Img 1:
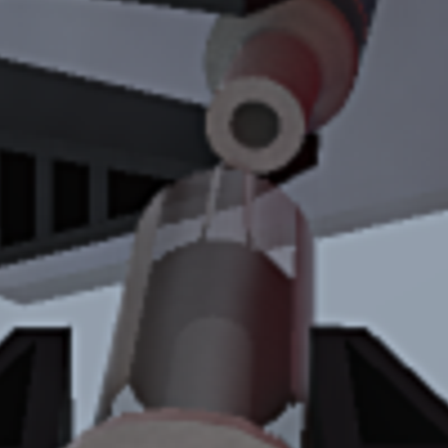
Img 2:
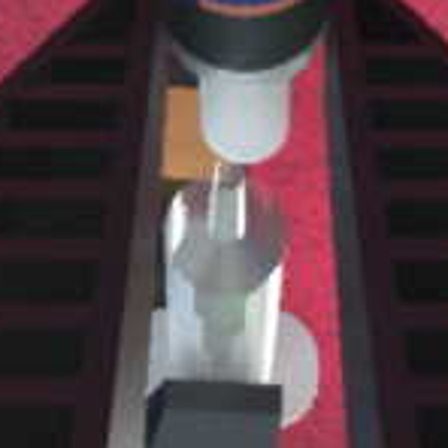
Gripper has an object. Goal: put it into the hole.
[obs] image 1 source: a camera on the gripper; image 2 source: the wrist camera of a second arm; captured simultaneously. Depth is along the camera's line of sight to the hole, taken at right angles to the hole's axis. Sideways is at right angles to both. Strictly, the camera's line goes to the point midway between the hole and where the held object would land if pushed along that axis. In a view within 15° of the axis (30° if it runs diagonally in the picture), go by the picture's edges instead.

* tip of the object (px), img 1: (232, 178)
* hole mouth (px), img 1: (254, 125)
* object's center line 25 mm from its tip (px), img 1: (221, 281)
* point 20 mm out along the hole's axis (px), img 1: (228, 189)
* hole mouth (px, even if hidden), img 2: (245, 122)
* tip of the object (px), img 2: (229, 174)
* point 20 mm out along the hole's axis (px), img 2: (245, 202)
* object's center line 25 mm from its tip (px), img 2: (225, 246)
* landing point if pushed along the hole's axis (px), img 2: (228, 128)
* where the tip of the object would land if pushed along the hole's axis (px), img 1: (247, 143)
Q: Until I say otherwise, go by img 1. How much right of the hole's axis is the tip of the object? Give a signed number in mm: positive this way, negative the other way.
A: 0.0
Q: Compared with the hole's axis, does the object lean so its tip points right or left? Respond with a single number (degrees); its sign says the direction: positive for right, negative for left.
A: -6
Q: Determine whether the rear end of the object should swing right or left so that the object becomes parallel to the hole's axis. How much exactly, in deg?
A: 6° left
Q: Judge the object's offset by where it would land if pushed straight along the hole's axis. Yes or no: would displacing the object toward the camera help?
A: Yes
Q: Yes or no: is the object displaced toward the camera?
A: No
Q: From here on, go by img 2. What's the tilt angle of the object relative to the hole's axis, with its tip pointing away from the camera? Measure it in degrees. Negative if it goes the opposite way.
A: -5
